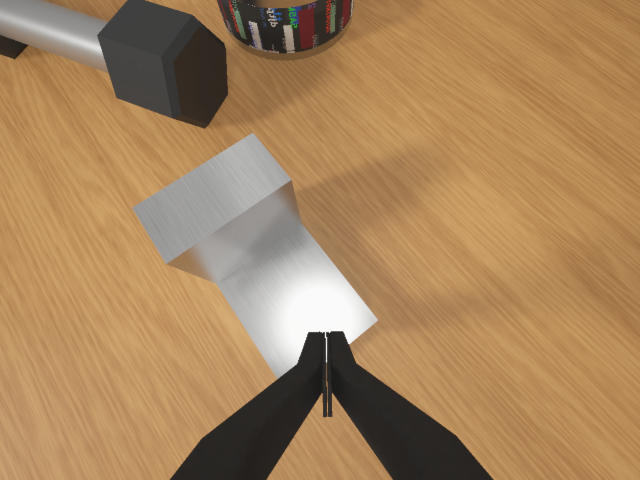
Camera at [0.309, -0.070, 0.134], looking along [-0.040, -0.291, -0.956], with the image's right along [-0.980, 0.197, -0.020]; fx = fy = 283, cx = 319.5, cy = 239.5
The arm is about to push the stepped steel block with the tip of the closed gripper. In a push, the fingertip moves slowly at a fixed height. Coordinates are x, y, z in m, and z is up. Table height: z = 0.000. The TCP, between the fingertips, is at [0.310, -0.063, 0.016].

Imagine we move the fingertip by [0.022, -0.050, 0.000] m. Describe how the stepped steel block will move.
It slides along with almost no turn.

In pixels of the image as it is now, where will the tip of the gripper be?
[253, 236]

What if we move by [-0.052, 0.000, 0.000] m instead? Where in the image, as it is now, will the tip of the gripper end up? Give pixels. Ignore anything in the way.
[454, 316]

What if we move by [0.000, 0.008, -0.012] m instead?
[329, 361]
